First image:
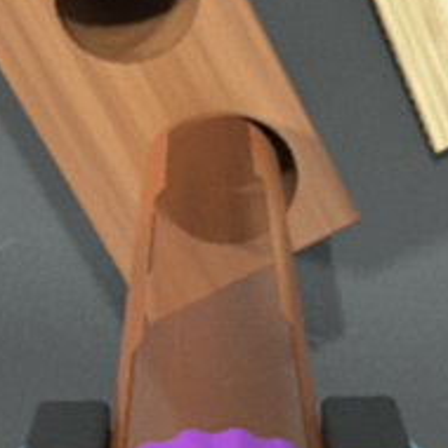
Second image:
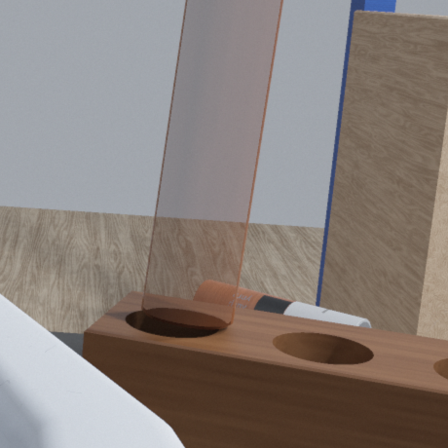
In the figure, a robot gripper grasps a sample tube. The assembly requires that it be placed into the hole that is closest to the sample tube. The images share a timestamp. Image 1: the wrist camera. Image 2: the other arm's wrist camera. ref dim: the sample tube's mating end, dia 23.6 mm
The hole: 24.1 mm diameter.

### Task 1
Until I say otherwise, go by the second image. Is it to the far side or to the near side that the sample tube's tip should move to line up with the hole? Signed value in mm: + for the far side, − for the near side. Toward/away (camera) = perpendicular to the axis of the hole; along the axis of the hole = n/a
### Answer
-2
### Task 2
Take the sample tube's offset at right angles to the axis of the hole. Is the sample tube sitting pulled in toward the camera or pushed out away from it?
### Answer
Pushed out away from the camera, 2 mm.
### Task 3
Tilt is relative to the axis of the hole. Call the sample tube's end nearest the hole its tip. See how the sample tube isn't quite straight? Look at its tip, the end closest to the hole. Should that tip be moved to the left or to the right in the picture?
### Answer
Right
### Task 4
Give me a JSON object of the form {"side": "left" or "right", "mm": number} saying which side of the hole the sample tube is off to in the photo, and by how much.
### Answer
{"side": "right", "mm": 3}
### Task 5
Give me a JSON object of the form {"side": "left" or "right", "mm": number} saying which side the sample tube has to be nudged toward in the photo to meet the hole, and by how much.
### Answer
{"side": "left", "mm": 3}
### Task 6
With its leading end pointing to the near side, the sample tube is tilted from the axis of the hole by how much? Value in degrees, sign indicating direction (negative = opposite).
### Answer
5
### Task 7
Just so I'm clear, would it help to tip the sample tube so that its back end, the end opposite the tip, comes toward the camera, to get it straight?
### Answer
Yes
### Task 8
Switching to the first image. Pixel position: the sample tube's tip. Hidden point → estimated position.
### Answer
(210, 174)
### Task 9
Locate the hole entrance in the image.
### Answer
(229, 181)
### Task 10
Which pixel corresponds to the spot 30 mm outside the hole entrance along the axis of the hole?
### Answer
(251, 249)
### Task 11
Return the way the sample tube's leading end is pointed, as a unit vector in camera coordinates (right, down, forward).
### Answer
[0.02, -0.34, 0.94]
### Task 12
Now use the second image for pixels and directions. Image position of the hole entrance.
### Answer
(172, 323)
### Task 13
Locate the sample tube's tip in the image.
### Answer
(186, 318)
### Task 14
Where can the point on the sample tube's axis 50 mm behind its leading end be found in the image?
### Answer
(215, 124)
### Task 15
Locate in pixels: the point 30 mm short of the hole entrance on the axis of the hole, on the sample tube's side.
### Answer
(182, 208)
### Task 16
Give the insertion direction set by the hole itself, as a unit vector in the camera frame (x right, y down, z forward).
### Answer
[-0.06, 0.98, 0.20]
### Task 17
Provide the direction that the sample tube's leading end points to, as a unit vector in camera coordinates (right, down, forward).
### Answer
[-0.13, 0.98, 0.13]
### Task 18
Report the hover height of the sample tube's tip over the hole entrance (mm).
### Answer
1 mm
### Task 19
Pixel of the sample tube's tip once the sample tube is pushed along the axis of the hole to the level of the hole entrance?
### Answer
(185, 322)
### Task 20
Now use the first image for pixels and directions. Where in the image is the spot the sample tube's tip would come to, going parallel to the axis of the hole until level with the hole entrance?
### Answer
(209, 172)
